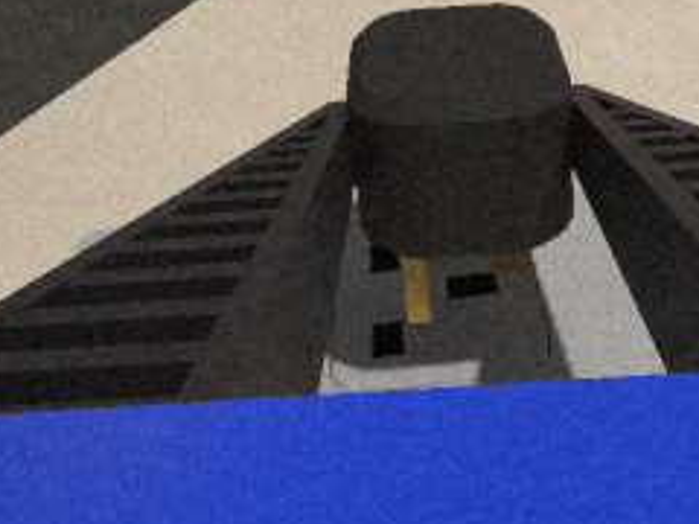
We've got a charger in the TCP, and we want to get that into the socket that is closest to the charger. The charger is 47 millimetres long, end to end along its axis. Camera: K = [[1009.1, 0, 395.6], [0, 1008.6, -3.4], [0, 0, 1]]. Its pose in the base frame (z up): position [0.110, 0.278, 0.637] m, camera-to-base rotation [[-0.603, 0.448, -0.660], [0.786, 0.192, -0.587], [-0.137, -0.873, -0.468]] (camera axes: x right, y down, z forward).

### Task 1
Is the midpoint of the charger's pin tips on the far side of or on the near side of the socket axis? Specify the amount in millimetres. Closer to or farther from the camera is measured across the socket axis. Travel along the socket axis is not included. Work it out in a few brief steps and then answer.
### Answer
Lower end at (468, 270), socket at (433, 290)
Gap along the axis ≈ 7.8 mm
Pushed straight in, it lands at (472, 301)
Its miss has a component of 16.4 px to the near side
Scale that way ≈ 3.76 px/mm
Offset = 16.4 / 3.76 = 4.4 mm
Final answer: 4.4 mm to the near side

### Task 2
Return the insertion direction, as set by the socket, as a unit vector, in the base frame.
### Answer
[0.00, 0.00, -1.00]

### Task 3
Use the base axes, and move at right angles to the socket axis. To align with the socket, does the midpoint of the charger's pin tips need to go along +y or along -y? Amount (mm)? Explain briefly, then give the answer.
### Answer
Move right ≈ -7.2 mm, along [-0.65, 0.76, 0.00]
Move to the far side ≈ 4.4 mm, along [-0.76, -0.65, 0.00]
y: -7.2 × 0.76 + 4.4 × -0.65 = -8.3 mm
Final answer: 8.3 mm -y

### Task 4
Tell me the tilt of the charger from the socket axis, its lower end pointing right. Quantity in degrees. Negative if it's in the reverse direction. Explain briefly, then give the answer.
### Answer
Lower end at (468, 270)
30 mm back along its center line: (459, 133)
If it were straight, that would be at (450, 143)
The difference has a component of 10.6 px right
At about 5.66 px/mm, that's 10.6 / 5.66 = 1.9 mm
Its upper end leans asin(1.9 / 30) = 4° that way, so its lower end points left
Final answer: -4

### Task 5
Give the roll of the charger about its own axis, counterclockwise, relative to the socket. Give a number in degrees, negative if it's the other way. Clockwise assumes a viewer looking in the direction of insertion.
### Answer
-2

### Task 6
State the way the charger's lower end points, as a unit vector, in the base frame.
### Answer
[0.11, 0.02, -0.99]

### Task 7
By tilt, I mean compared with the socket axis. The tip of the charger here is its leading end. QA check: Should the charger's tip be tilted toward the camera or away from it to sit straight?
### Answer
The tip should be tilted 6° away from the camera.

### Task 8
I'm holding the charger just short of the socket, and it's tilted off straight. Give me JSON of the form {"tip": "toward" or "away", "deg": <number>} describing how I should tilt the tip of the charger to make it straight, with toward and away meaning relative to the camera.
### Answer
{"tip": "away", "deg": 6}

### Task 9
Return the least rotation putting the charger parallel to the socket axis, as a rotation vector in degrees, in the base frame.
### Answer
[-1, 7, 0]
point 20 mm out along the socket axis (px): (421, 211)
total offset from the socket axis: 8.4 mm
